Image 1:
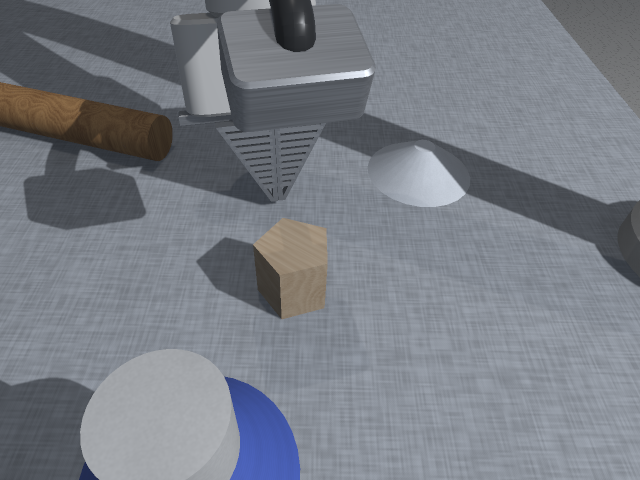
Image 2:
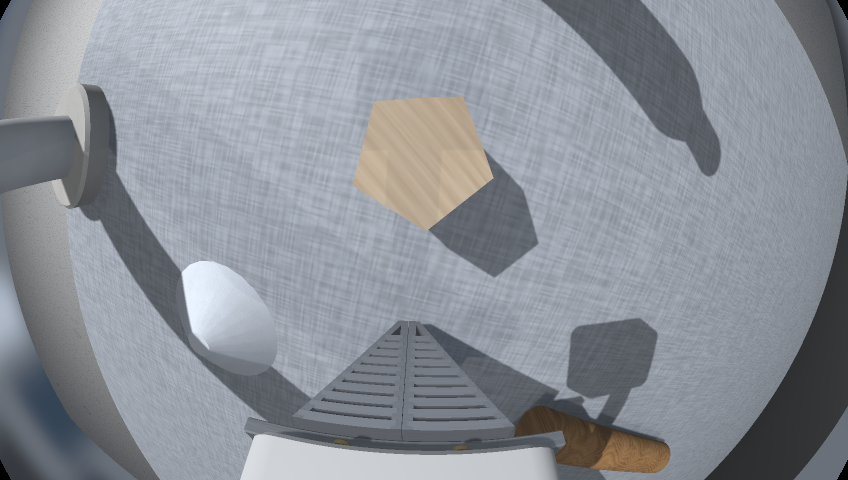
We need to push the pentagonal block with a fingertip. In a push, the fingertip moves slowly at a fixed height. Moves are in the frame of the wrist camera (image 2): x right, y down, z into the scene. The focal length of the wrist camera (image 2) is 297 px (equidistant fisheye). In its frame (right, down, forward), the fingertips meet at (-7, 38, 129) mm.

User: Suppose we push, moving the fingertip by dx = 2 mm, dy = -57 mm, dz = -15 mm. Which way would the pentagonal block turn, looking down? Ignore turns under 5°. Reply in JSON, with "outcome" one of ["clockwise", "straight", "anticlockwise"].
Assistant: {"outcome": "straight"}

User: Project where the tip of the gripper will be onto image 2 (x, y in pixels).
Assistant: (411, 190)
